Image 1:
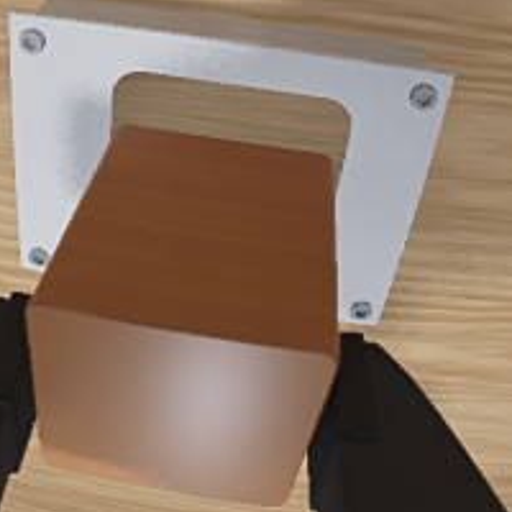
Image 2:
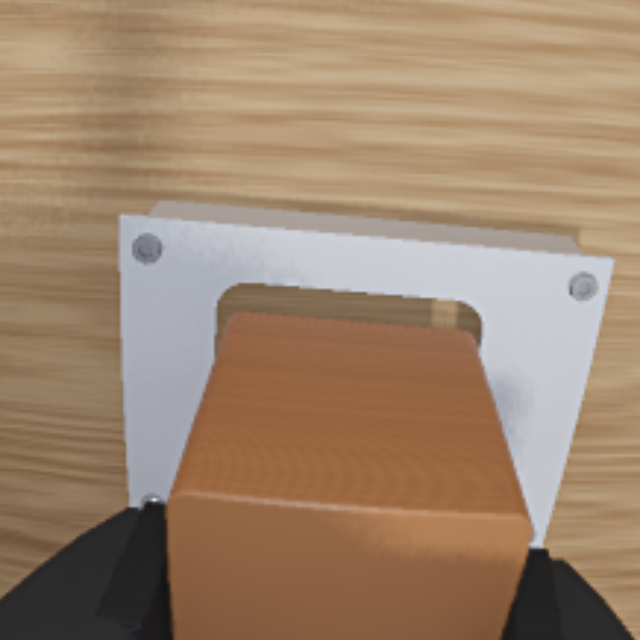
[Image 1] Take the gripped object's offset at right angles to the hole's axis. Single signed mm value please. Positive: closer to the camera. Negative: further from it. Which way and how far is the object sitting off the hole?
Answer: -3
